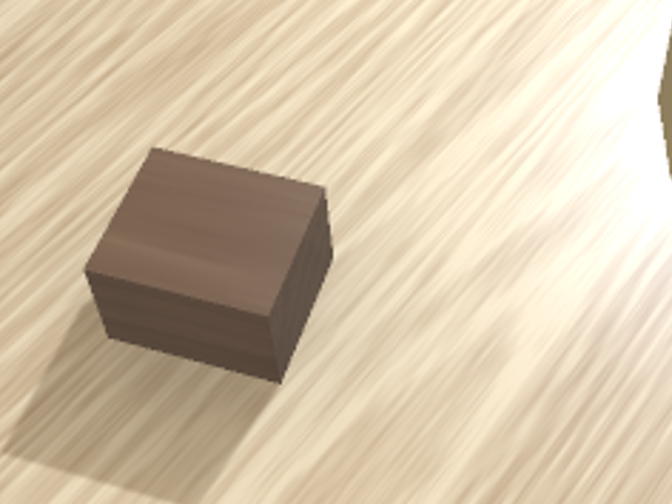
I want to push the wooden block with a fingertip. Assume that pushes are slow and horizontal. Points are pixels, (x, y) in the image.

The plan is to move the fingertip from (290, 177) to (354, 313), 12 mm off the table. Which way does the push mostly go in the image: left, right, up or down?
down

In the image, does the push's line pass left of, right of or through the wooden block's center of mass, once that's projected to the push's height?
Right of it

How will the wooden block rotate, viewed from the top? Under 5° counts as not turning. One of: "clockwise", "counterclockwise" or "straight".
clockwise
